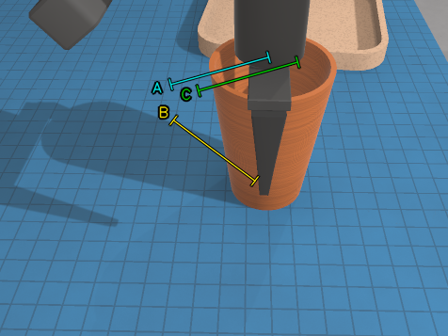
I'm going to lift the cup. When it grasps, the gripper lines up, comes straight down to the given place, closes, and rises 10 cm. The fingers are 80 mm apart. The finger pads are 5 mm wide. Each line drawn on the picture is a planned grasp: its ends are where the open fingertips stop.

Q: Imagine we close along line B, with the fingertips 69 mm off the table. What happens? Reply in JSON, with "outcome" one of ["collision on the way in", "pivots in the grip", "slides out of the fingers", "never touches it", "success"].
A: {"outcome": "never touches it"}
